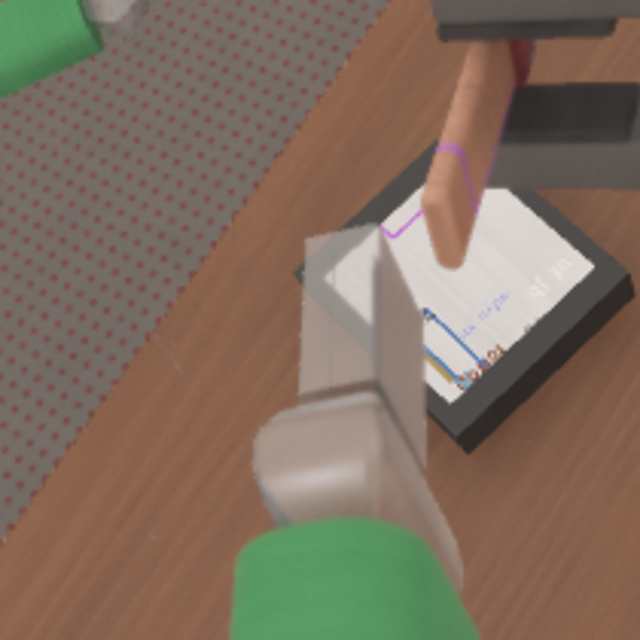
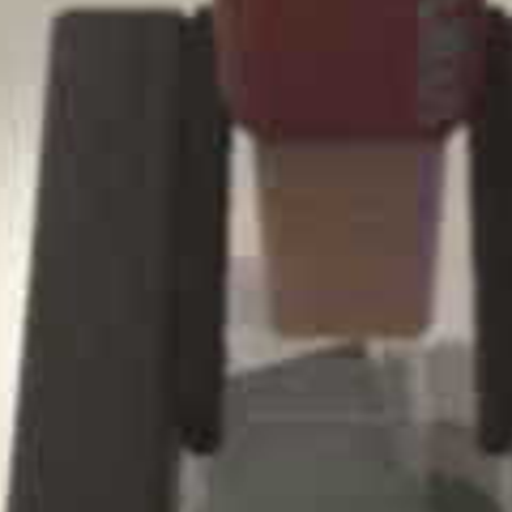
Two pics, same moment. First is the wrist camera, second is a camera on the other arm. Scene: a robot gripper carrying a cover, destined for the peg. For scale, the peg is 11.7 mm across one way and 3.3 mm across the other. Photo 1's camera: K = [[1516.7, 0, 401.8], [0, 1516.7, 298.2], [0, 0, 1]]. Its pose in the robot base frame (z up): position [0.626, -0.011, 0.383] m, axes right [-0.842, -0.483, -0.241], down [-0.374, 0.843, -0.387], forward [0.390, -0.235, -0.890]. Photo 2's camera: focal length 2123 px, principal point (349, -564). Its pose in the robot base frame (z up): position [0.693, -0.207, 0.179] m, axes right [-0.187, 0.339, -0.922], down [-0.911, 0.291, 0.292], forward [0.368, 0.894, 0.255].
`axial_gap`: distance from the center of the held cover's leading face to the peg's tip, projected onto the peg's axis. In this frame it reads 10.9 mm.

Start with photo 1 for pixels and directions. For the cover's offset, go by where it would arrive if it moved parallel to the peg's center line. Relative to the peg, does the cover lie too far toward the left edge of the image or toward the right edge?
It lies too far toward the left edge.
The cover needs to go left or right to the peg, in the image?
Right
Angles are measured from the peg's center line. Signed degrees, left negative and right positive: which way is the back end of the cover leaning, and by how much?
+14°
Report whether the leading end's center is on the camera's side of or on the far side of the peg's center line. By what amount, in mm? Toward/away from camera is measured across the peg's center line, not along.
Camera's side, 1 mm
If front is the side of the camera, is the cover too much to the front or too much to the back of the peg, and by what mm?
Too much to the front, 1 mm.
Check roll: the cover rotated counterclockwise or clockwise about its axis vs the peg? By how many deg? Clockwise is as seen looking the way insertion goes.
Counterclockwise, 4°
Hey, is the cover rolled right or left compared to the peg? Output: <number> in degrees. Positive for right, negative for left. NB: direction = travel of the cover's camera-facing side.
-4
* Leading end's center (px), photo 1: (366, 279)
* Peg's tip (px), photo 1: (440, 236)
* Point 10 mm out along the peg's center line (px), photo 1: (421, 299)
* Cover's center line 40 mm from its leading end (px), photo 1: (362, 614)
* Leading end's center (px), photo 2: (298, 302)
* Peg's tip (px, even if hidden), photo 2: (349, 319)
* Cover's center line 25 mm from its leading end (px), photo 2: (331, 480)
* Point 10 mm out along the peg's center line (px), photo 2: (349, 369)
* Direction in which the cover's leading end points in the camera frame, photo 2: [-0.09, -0.81, -0.58]
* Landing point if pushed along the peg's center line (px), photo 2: (295, 246)
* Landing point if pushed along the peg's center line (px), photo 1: (390, 211)
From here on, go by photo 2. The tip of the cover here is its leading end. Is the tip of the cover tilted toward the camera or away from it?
away
